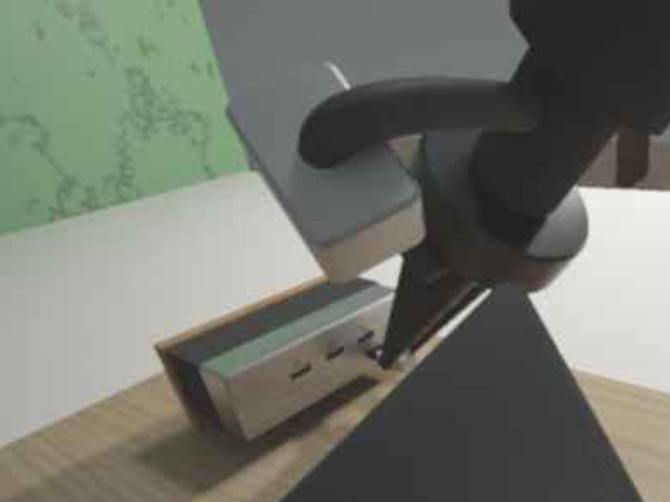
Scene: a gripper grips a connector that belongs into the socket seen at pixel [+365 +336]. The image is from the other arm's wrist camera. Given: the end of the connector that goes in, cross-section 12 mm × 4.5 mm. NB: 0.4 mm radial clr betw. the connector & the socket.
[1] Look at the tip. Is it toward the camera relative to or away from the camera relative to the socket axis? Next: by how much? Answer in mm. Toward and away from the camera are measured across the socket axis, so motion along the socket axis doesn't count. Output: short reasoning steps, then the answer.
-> Tip at (373, 350), socket at (365, 336)
Gap along the axis ≈ 1.5 mm
Pushed straight in, it lands at (371, 349)
Its miss has a component of 10.1 px away from the camera
Scale that way ≈ 1.28 px/mm
Offset = 10.1 / 1.28 = 7.9 mm
So: Away, 7.9 mm
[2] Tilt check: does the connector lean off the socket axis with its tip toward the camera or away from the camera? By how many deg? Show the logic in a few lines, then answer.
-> If it were straight, the connector would be seen about 43° from end-on
It's seen about 40° from end-on
Its rear end leans 43 - 40 = 3° toward the camera, so its tip points away from the camera
So: Away, 3°
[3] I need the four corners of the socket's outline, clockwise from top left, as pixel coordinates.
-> (356, 337), (372, 328), (374, 336), (358, 345)
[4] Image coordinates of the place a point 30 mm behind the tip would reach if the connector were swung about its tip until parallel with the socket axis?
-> (408, 362)
